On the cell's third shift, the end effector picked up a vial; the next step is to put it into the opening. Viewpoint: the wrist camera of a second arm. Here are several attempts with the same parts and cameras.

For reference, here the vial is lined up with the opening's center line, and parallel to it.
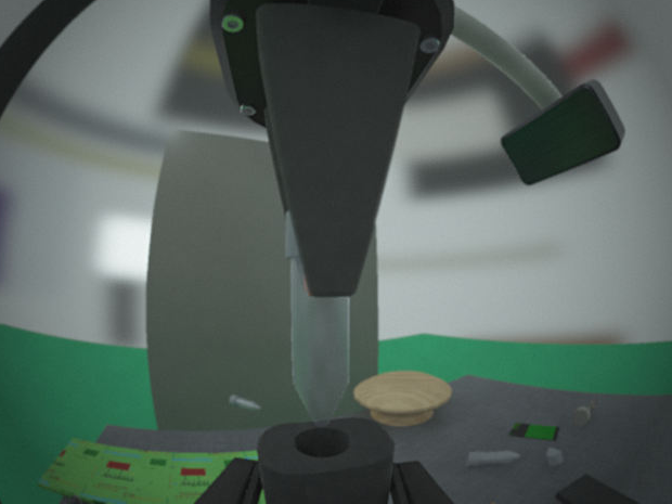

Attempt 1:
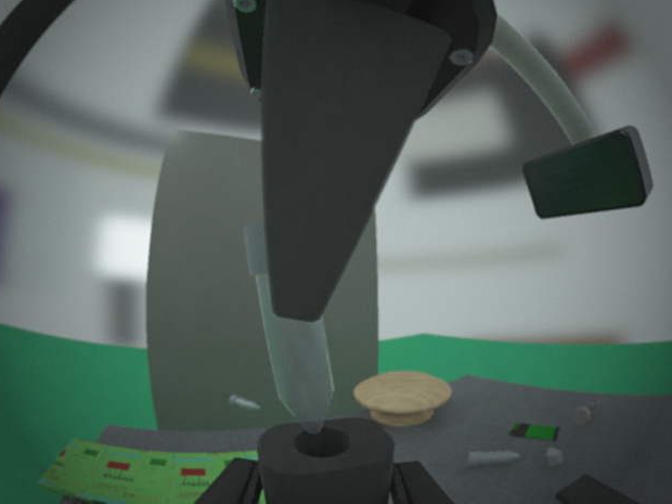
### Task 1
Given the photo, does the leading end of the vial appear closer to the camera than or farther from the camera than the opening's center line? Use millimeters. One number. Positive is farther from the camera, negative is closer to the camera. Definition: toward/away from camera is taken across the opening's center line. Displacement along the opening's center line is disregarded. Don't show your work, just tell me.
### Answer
0.3

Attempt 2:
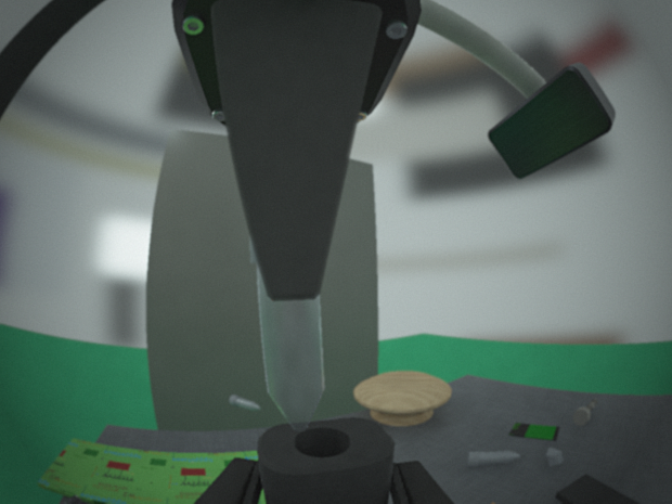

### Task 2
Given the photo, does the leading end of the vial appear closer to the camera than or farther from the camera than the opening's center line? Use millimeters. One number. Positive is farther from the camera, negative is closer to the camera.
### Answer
-0.6

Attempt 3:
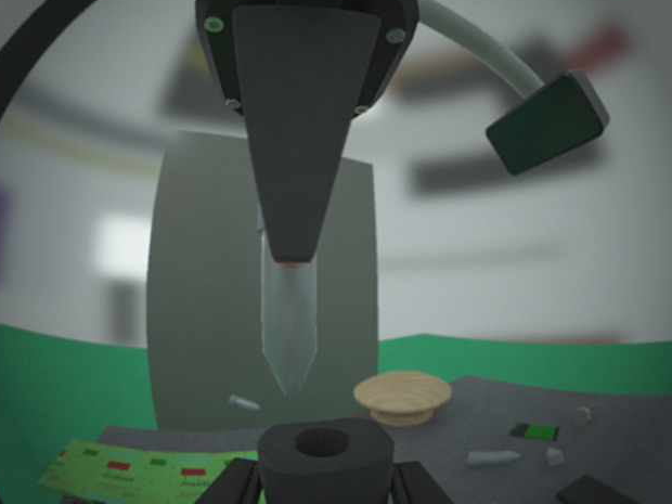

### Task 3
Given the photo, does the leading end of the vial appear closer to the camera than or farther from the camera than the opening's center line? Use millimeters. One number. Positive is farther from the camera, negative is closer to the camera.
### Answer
3.3

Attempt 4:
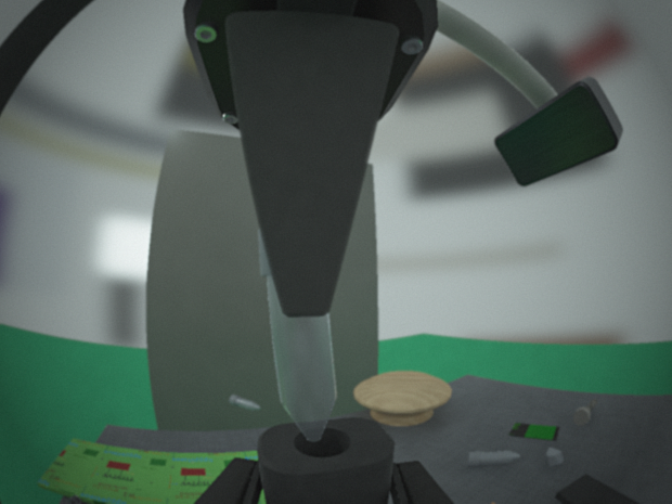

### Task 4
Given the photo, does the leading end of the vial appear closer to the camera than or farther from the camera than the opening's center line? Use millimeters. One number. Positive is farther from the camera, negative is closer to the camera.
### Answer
-1.8

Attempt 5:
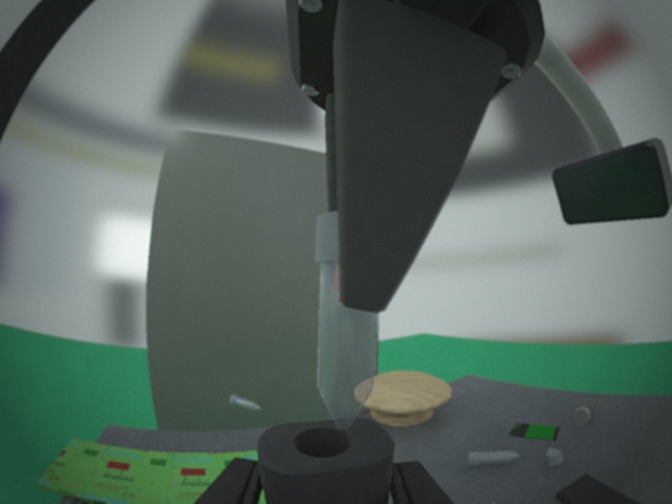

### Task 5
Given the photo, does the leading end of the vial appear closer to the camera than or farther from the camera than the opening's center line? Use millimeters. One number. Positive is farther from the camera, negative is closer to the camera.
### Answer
0.2

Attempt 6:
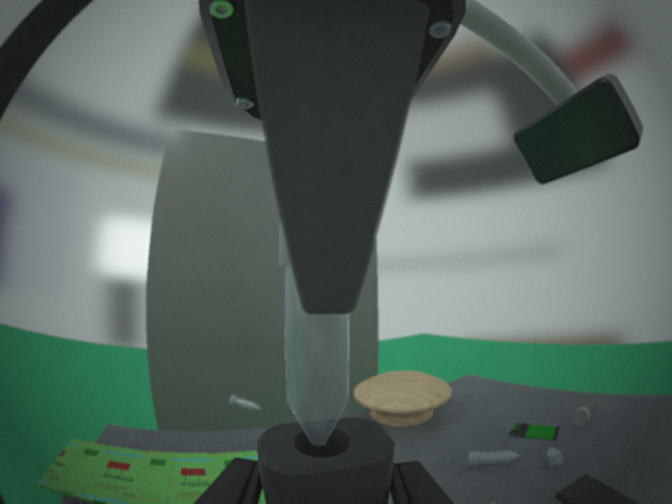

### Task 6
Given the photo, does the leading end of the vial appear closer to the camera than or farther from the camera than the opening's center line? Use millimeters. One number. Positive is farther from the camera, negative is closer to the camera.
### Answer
-5.0

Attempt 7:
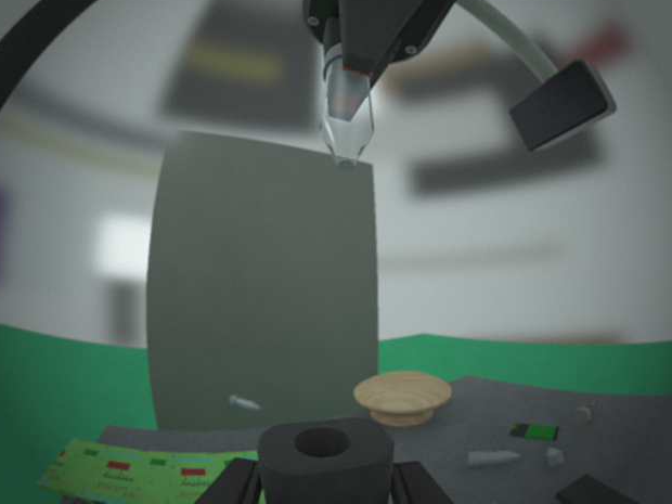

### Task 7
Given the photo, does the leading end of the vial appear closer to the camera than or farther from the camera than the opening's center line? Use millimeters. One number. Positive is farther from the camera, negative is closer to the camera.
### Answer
-7.9
